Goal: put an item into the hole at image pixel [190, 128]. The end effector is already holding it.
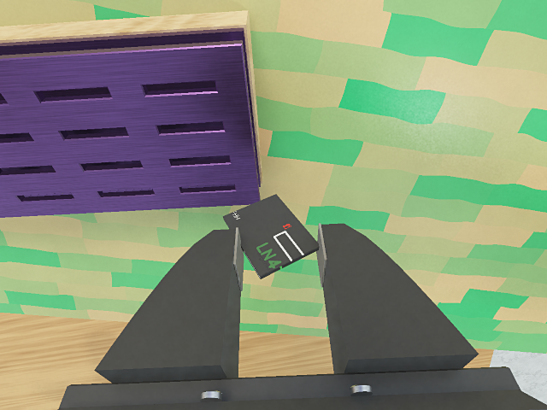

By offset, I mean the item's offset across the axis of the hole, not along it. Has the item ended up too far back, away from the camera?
Yes
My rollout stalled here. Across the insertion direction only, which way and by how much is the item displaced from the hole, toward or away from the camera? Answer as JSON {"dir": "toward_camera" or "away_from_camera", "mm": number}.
{"dir": "away_from_camera", "mm": 18.9}
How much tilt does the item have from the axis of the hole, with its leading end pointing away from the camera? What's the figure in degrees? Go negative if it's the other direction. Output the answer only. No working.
9
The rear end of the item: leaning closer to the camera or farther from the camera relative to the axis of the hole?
Closer
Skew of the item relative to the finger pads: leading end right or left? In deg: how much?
Left, 28 deg
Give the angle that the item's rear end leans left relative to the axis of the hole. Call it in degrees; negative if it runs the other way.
-26
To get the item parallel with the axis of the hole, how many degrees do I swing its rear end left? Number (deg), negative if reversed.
26
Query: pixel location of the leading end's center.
(250, 206)
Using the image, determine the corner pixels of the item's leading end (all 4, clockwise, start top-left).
(222, 215), (275, 193), (276, 197), (223, 219)
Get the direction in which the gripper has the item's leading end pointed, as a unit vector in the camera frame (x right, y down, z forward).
[-0.48, -0.60, 0.64]
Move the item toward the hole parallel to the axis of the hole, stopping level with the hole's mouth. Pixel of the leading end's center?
(251, 175)
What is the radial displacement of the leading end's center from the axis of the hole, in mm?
33.4 mm
